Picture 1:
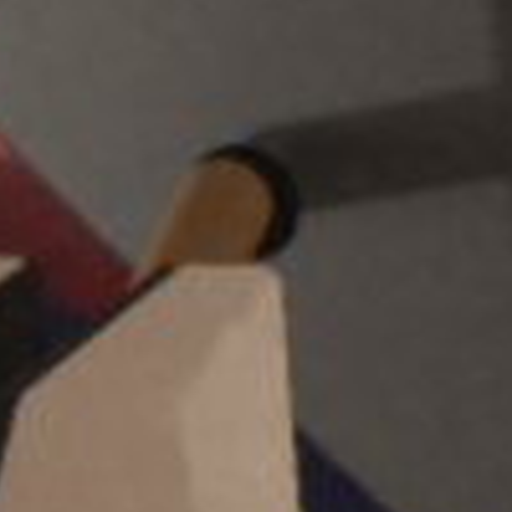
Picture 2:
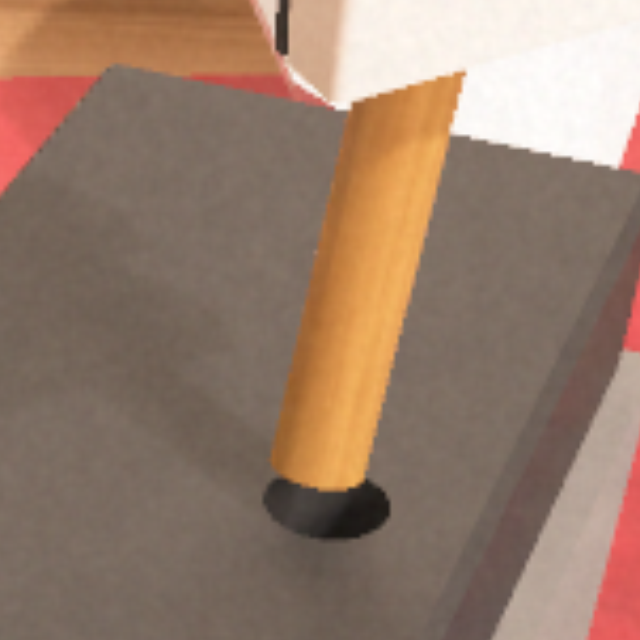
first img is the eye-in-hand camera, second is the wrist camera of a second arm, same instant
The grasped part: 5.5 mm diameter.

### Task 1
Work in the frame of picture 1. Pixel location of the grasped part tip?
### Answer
(225, 201)

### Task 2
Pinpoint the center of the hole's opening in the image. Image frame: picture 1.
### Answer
(243, 203)

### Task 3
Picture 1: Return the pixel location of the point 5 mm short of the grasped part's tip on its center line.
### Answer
(204, 244)

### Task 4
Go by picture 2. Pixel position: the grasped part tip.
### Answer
(316, 468)

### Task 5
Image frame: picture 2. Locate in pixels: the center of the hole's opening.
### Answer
(326, 503)

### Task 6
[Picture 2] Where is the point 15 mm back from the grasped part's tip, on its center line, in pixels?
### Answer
(379, 205)

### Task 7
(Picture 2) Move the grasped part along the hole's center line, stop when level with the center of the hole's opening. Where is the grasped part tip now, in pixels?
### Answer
(310, 507)

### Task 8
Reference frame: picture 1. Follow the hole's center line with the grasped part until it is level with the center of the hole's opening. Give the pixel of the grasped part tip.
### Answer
(241, 186)

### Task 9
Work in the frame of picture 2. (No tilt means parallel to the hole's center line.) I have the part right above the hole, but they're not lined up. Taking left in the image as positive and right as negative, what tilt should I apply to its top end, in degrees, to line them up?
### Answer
5°

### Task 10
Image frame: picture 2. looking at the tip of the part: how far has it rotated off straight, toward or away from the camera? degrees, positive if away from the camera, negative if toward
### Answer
-9°

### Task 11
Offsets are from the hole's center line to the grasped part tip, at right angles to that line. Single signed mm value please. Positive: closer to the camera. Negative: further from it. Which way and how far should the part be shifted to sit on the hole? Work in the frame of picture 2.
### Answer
-0.6

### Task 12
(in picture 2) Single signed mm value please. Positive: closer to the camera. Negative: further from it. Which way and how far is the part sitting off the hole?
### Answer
0.6

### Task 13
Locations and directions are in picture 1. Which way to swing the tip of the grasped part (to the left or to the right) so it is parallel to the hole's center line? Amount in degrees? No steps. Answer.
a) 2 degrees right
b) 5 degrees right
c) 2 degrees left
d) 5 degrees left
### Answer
b
